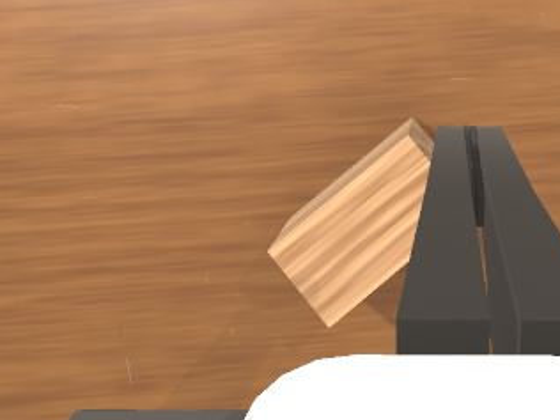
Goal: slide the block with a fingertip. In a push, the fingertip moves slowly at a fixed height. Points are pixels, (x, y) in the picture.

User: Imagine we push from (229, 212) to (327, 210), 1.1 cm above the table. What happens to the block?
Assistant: It slides, and turns counterclockwise by about 5° (seen from above).
